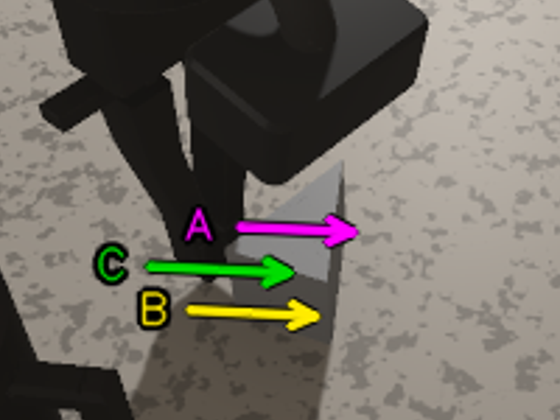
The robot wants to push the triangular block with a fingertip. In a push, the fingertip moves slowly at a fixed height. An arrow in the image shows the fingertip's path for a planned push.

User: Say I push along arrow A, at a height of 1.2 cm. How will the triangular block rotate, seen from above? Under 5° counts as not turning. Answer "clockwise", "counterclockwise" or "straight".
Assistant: clockwise
